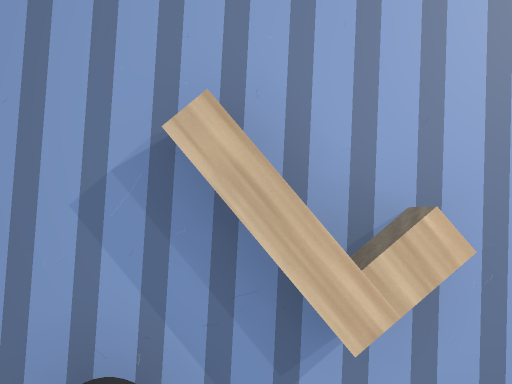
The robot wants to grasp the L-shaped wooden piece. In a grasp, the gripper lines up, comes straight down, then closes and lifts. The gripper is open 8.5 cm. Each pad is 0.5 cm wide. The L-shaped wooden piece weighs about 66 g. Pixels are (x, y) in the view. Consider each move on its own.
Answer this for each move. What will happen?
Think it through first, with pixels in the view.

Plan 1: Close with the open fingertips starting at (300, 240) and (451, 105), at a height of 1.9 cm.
Way in: a finger hits the L-shaped wooden piece at (303, 247).
Answer: A finger hits the L-shaped wooden piece on the way in.

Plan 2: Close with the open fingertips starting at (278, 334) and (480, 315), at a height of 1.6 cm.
Way in: clear.
The fingers overlap it by 1.5 cm from their tips.
They meet a corner or a slope.
That's too steep for friction to hold.
Answer: It slips out as the fingers close.

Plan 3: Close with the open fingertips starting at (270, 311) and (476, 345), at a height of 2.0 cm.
Way in: clear.
The fingers overlap it by 1.1 cm from their tips.
They meet a corner or a slope.
That's too steep for friction to hold.
Answer: It slips out as the fingers close.

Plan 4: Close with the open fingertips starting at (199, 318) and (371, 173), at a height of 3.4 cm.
Way in: clear.
Between the pads: nothing. They close 0.3 cm short of it.
Answer: The fingers miss it, and close on air.

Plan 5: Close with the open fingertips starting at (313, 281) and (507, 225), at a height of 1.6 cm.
Way in: a finger hits the L-shaped wooden piece at (316, 293).
Answer: A finger hits the L-shaped wooden piece on the way in.
